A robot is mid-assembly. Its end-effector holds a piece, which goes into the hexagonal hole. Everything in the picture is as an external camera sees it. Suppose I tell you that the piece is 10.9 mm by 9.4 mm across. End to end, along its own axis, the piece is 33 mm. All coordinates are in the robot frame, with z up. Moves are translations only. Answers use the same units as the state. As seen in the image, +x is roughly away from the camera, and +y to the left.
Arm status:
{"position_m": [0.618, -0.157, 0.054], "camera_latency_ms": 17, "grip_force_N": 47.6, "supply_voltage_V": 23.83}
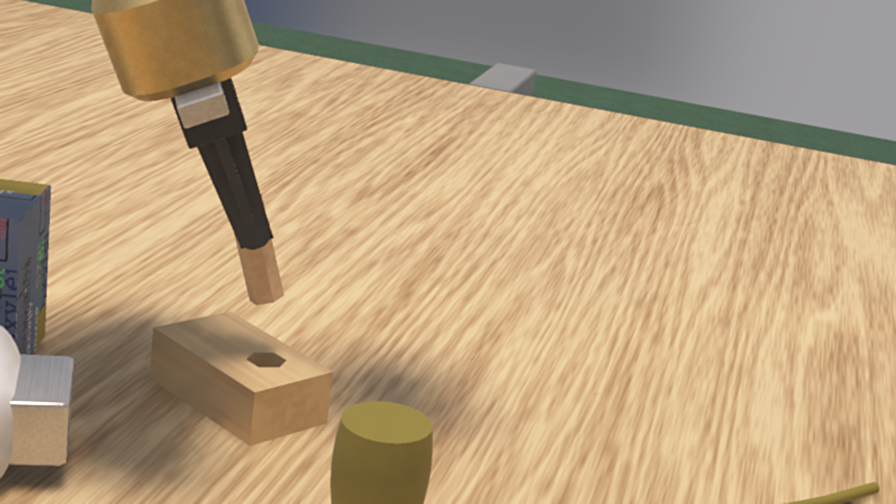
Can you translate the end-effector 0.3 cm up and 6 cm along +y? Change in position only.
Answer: [0.000, 0.060, 0.003]
